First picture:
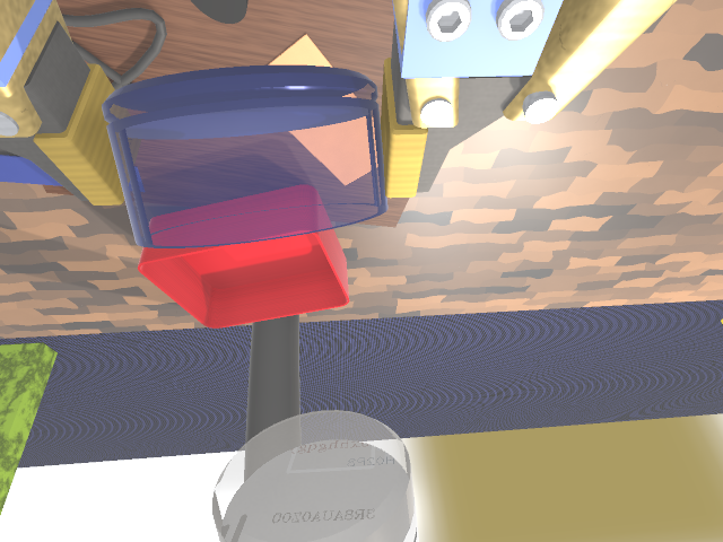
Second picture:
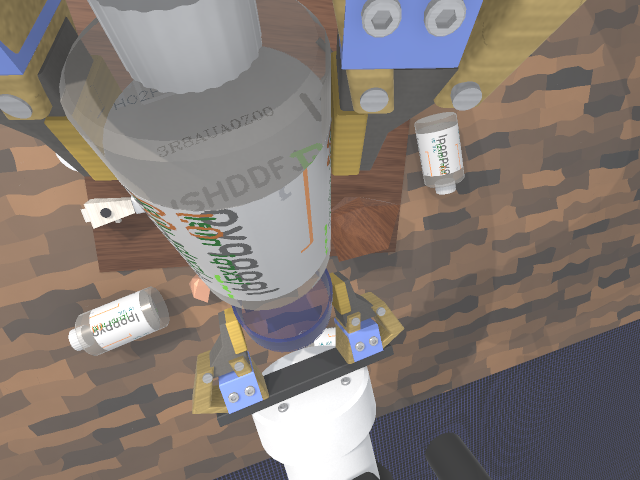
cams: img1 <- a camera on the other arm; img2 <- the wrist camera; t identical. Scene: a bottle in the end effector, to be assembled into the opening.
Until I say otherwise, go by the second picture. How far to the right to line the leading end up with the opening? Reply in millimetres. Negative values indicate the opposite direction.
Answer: +1
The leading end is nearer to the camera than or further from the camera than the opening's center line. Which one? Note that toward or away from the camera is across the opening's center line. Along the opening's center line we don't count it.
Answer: nearer
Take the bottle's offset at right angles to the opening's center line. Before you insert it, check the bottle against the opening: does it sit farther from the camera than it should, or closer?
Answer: Closer
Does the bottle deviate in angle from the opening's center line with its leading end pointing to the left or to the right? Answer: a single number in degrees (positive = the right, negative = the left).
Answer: +0.9
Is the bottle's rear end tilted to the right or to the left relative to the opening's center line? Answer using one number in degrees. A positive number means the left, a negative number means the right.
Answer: +0.9
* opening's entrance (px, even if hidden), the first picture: (268, 220)
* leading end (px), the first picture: (311, 463)
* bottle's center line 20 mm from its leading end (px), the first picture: (324, 532)
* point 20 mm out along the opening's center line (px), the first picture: (283, 312)
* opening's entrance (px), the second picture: (281, 290)
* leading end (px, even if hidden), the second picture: (265, 248)
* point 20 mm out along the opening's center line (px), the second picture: (277, 274)
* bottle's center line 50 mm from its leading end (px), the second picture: (229, 147)
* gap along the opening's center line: 55 mm
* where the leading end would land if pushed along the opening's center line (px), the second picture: (281, 300)
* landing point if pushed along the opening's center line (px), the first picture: (272, 223)
